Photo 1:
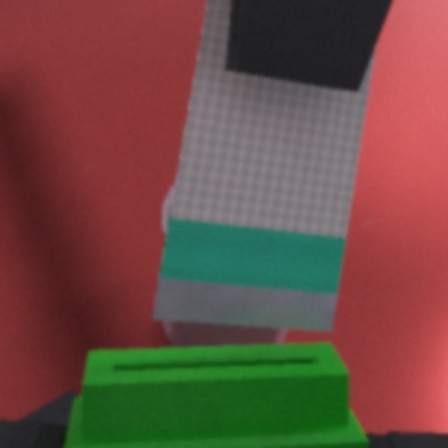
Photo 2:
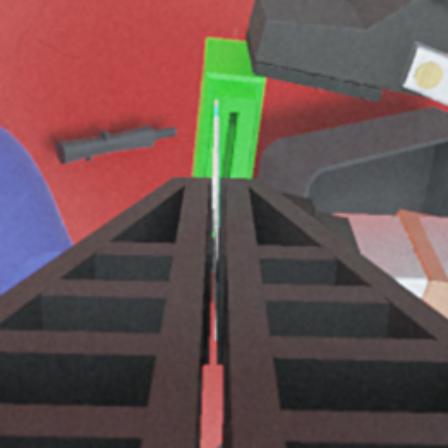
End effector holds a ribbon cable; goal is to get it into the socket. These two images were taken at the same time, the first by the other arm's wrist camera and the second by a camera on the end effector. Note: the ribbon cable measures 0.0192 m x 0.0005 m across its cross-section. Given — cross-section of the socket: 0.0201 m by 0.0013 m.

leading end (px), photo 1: (244, 324)
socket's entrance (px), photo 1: (216, 362)
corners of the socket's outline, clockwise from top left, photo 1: (113, 362), (313, 355), (316, 361), (112, 369)
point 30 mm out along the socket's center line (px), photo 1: (224, 60)
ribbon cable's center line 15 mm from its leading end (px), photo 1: (268, 179)
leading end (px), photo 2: (217, 160)
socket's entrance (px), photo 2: (226, 170)
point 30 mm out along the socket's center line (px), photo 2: (231, 276)
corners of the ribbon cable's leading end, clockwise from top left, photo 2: (214, 101), (218, 101), (219, 215), (215, 215)
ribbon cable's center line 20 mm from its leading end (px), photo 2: (216, 206)
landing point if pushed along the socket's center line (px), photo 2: (216, 152)
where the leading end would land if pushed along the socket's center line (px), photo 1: (243, 351)
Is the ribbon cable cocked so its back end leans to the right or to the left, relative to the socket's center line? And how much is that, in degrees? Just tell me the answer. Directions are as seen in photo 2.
1° left
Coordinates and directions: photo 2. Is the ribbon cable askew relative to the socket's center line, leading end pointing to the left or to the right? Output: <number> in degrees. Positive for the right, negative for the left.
1
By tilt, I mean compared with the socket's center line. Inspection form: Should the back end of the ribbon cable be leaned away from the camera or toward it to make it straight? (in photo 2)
The back end should be leaned 9° away from the camera.
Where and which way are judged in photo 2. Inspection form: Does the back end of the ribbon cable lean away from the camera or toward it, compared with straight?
The back end leans 9° toward the camera.
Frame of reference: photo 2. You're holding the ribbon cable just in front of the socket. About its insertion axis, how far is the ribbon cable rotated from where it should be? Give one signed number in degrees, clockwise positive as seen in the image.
-7°
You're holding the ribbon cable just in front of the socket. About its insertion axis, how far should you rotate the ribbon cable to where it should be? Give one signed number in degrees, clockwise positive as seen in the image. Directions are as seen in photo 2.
+7°
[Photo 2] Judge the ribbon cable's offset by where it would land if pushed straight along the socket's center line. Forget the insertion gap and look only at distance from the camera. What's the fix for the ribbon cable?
Move it away from the camera.
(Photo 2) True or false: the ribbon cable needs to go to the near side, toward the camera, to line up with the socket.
False
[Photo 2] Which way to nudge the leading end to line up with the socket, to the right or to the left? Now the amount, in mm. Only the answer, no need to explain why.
1.5 mm right
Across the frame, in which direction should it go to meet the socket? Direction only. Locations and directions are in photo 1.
left
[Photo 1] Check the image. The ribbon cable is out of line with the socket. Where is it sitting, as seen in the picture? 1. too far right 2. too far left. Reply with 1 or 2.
1
